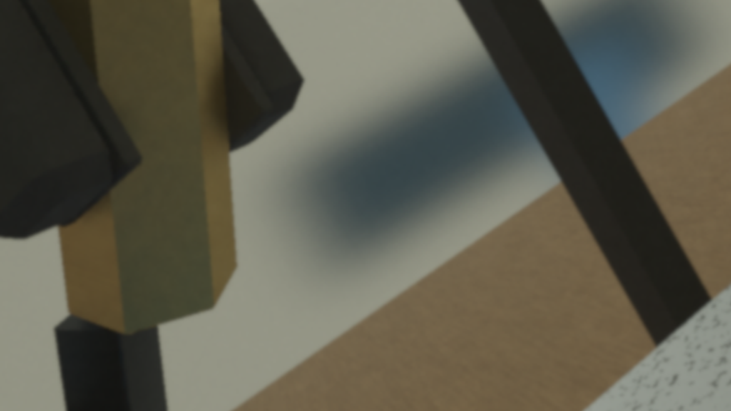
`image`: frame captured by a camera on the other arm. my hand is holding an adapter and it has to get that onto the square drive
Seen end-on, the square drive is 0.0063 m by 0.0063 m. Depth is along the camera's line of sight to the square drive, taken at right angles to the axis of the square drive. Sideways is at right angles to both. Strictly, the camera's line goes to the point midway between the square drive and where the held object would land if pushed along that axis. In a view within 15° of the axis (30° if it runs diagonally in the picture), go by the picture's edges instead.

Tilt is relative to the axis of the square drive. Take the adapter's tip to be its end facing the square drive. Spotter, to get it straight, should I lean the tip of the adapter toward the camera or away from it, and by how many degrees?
Toward the camera, 2.2°

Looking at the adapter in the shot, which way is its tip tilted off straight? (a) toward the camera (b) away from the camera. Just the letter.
b

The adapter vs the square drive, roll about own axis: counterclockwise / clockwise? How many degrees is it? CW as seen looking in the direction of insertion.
21.3 degrees clockwise

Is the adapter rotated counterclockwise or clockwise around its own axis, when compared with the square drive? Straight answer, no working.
clockwise

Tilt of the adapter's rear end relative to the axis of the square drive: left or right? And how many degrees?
1.0 degrees right

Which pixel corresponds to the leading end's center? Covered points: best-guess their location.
[157, 291]

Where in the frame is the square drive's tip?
[105, 311]

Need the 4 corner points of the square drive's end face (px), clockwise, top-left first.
[51, 329], [93, 293], [156, 294], [118, 331]

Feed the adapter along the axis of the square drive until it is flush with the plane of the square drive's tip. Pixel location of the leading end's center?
[158, 298]
